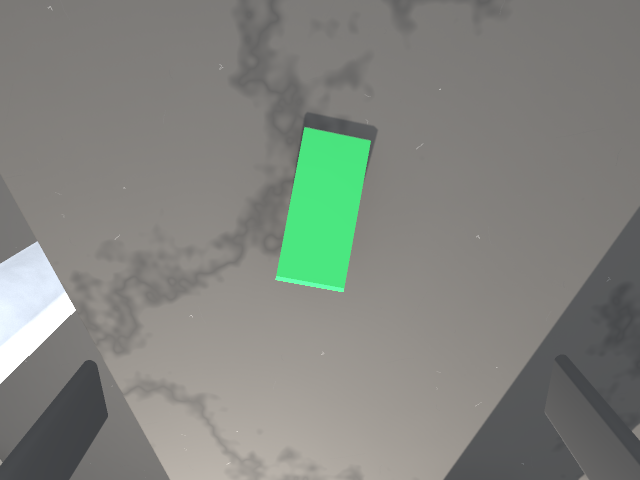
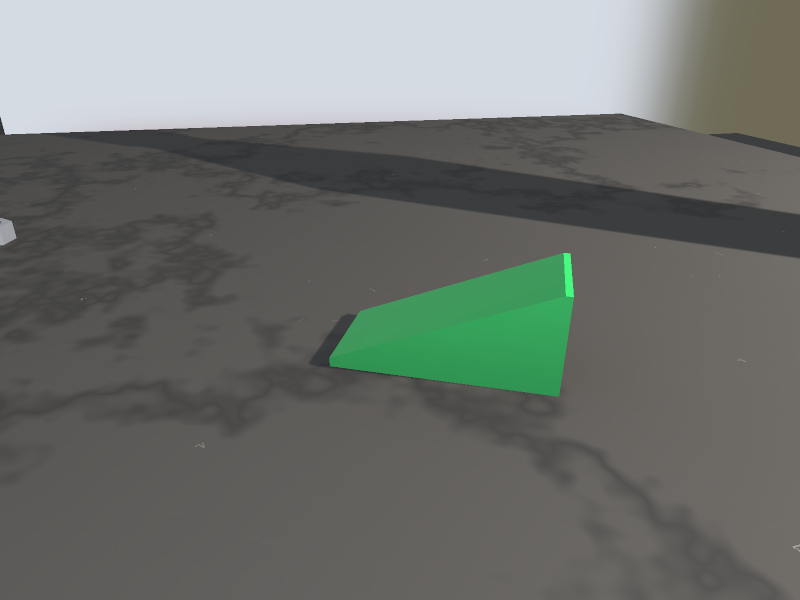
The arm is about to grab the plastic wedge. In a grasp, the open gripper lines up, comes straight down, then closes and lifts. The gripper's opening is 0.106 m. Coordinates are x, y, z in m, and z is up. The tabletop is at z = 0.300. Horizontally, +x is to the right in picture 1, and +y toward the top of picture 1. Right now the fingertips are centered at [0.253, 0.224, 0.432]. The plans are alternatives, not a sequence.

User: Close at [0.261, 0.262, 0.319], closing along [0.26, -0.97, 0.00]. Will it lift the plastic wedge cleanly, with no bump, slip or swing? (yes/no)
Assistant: no

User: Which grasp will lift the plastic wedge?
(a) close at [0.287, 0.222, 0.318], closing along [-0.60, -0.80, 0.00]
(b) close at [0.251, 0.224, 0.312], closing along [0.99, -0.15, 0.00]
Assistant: (b)

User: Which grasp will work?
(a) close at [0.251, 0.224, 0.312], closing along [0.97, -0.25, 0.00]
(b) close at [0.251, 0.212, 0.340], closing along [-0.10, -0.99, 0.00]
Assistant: (a)
